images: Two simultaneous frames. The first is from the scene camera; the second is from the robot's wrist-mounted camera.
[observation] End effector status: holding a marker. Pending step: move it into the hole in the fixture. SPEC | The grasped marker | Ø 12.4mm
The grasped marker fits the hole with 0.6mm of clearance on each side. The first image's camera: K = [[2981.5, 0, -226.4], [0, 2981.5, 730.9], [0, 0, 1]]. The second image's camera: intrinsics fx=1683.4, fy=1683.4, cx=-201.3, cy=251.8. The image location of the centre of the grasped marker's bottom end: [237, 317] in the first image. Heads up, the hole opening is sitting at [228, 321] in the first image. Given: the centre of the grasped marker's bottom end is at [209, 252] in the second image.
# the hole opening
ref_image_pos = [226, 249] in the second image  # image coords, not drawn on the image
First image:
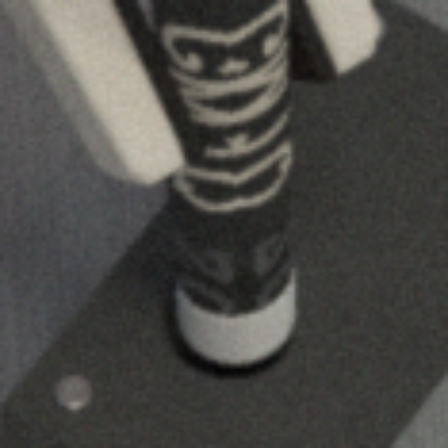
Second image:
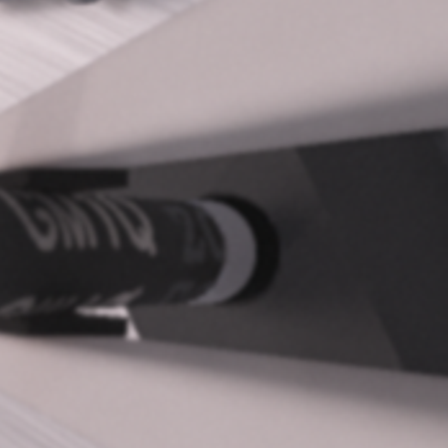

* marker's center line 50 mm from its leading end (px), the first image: [221, 38]
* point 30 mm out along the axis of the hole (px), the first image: [271, 163]
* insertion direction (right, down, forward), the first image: [0.00, 0.40, 0.92]
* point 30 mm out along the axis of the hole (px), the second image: [105, 290]
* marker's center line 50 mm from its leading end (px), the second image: [18, 252]
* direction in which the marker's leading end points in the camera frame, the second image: [0.58, 0.00, 0.82]
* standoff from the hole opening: 2.4 mm
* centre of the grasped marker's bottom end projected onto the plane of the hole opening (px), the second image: [218, 249]
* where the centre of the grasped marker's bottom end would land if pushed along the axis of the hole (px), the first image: [233, 329]
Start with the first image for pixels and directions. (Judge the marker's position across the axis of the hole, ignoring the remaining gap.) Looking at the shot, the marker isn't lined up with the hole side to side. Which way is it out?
Right
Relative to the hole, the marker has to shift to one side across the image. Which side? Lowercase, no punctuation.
left
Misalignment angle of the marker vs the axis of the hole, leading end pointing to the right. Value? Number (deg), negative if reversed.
9.5
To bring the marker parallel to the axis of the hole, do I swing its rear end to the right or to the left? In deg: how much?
right, 9.5°
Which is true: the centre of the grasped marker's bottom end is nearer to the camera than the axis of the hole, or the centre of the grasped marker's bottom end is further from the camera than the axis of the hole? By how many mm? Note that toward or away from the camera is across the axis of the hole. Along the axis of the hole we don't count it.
nearer, 0.8 mm
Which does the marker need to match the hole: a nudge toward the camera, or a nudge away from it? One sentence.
It needs a nudge away from the camera.
